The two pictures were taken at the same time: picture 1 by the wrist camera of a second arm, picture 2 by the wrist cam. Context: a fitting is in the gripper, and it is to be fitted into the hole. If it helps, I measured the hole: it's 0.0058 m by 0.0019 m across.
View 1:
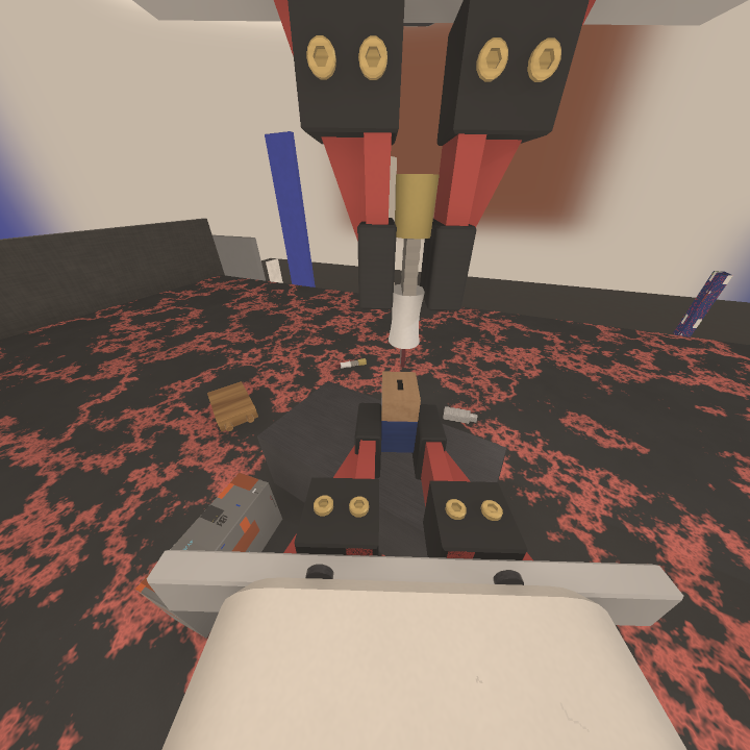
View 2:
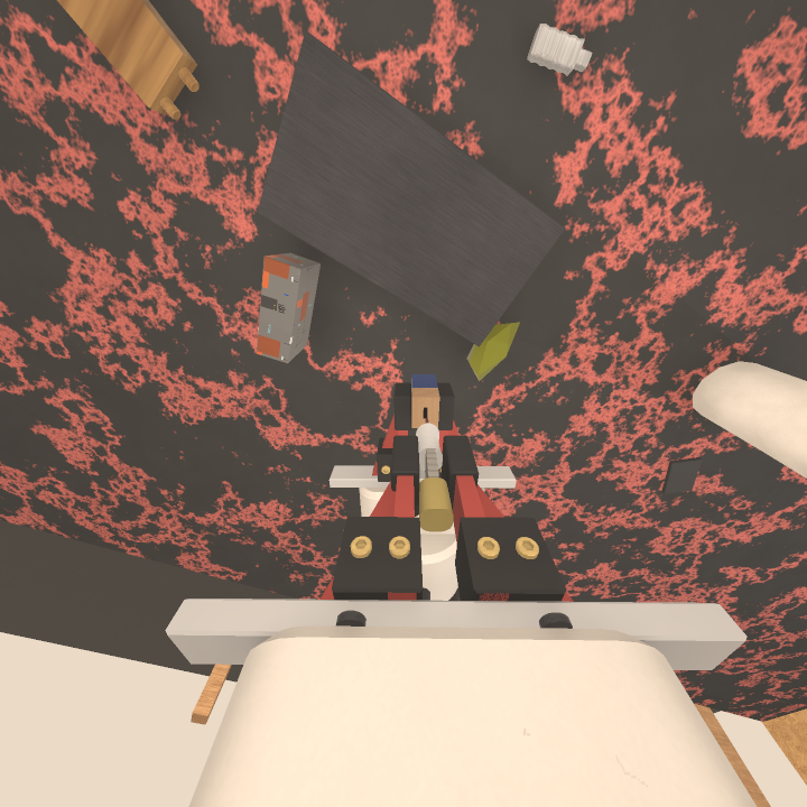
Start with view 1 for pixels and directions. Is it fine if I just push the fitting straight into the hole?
Yes. It's lined up and straight, so guide it straight in.
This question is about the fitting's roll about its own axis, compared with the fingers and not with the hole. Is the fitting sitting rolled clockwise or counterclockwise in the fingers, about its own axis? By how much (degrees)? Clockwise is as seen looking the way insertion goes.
0°
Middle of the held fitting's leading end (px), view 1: (401, 363)
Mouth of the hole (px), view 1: (400, 384)
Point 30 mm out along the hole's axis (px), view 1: (407, 292)
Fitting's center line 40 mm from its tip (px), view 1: (414, 212)
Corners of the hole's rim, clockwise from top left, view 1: (396, 379), (402, 379), (403, 390), (397, 390)
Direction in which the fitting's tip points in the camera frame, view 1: [-0.01, 0.83, 0.56]
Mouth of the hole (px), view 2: (425, 413)
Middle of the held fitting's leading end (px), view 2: (426, 423)
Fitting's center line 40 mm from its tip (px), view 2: (434, 500)
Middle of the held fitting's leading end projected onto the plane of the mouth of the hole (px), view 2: (425, 413)
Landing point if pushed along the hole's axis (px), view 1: (400, 384)
